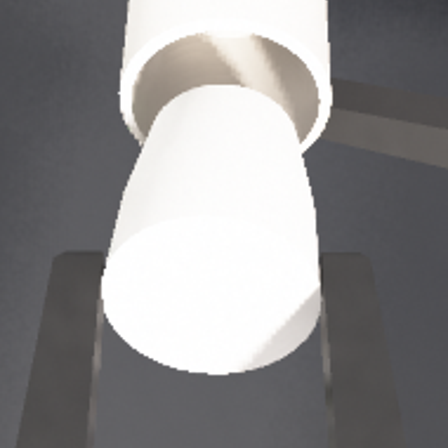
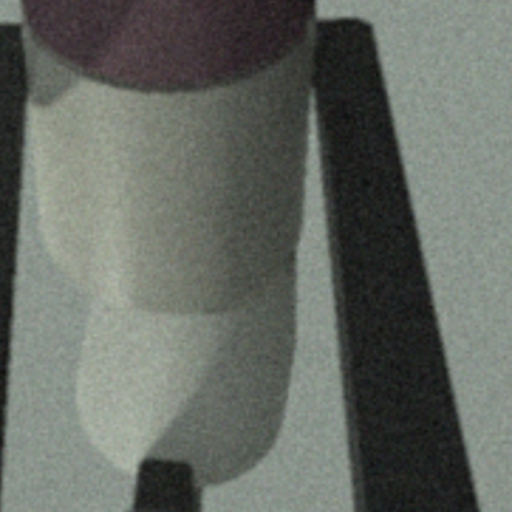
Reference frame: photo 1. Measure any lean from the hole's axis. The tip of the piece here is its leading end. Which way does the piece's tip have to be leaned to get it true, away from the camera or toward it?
Toward
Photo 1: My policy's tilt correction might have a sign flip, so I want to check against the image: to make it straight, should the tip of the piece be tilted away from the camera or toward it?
The tip should be tilted toward the camera.
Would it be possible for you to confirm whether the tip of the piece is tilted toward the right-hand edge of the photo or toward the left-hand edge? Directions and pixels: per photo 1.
It is tilted toward the right-hand edge.
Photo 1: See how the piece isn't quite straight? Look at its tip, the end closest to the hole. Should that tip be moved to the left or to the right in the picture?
Left
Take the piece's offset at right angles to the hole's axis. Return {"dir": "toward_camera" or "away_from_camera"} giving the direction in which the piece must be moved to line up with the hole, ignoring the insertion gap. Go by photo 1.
{"dir": "toward_camera"}
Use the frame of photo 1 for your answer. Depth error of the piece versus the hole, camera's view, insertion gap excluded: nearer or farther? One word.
farther
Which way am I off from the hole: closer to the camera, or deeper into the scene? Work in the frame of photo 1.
Deeper into the scene.
